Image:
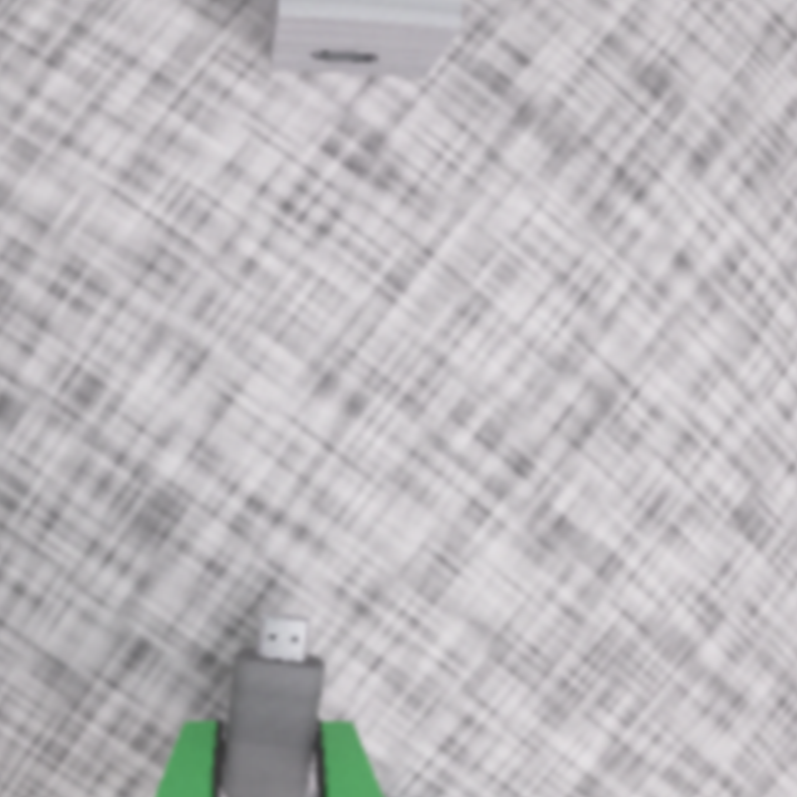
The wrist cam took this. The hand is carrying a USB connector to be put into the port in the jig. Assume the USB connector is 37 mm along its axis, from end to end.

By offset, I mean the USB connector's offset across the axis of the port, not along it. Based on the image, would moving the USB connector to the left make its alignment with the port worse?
Yes
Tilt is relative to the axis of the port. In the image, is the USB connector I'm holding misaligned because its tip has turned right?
Yes
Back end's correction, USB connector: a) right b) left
a
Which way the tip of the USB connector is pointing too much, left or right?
It points too much to the right.
